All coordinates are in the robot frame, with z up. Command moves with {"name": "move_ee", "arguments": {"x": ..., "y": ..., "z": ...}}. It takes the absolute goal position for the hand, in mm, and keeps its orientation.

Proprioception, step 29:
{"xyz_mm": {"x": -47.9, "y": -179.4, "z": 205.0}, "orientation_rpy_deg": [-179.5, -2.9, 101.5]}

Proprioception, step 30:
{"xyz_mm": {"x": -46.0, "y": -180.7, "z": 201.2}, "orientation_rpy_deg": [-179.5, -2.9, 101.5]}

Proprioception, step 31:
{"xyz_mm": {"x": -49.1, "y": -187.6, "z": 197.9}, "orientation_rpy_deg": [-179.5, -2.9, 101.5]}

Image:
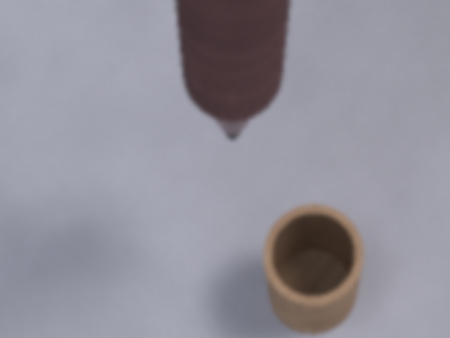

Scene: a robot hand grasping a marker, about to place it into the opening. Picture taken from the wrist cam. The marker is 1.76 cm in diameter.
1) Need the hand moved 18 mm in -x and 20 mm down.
{"name": "move_ee", "arguments": {"x": -67.1, "y": -187.6, "z": 177.9}}
